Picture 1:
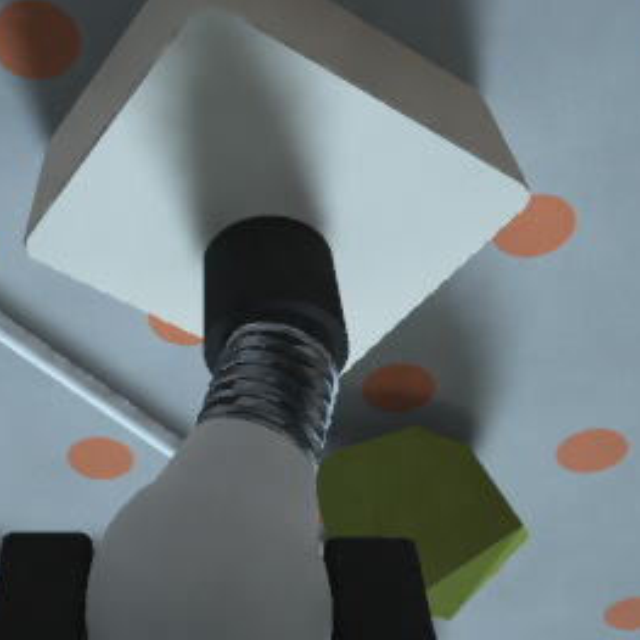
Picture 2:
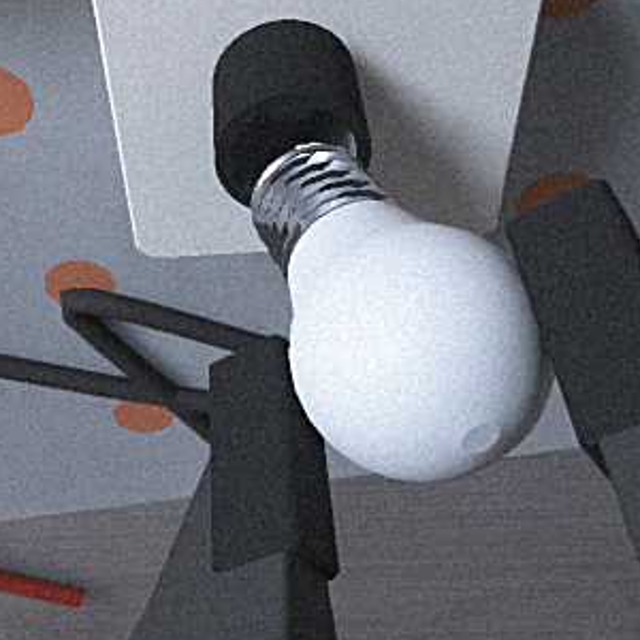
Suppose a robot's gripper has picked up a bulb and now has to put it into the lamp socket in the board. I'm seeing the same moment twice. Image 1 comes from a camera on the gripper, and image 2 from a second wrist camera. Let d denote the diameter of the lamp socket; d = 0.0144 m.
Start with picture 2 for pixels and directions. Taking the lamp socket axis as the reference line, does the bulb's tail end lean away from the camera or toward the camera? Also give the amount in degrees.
Toward, 9°
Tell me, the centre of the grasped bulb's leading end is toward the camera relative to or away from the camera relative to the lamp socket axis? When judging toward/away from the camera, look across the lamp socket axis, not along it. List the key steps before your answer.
Picture 2: leading end at [307, 195], lamp socket at [292, 158]
Picture 1: leading end at [281, 362], lamp socket at [276, 352]
Let g be the gap along the axis, d the offset away from picture 2's camera, and s the offset to the right in picture 2
s ≈ 1.1 mm
In picture 2 it looks 4.4 mm out along the axis: 0.63 g + 0.78 d - 0.01 s = 4.4
In picture 1 it looks 1.2 mm out along the axis: 0.75 g - 0.55 d - 0.37 s = 1.2
Solving: g = 4.0 mm, d = 2.5 mm
So: Away
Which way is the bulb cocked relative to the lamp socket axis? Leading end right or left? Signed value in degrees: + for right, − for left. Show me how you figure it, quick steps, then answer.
Leading end at [307, 195]
30 mm back along its center line: [425, 361]
If it were straight, that would be at [336, 415]
The difference has a component of 93.9 px right
At about 11.59 px/mm, that's 93.9 / 11.59 = 8.1 mm
Its tail end leans asin(8.1 / 30) = 16° that way, so its leading end points left
So: -16
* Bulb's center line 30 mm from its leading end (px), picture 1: [203, 617]
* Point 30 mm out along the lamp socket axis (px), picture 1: [300, 605]
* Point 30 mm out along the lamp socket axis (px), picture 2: [317, 365]
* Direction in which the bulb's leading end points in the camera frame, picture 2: [-0.23, -0.54, 0.81]
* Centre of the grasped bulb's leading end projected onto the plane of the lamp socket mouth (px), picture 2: [304, 173]
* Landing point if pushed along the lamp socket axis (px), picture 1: [278, 336]
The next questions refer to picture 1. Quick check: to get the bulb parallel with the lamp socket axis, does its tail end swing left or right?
Right
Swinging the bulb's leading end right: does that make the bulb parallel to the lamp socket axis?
No
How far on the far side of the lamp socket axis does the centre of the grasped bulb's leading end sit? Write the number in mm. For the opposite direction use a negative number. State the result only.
-2.6
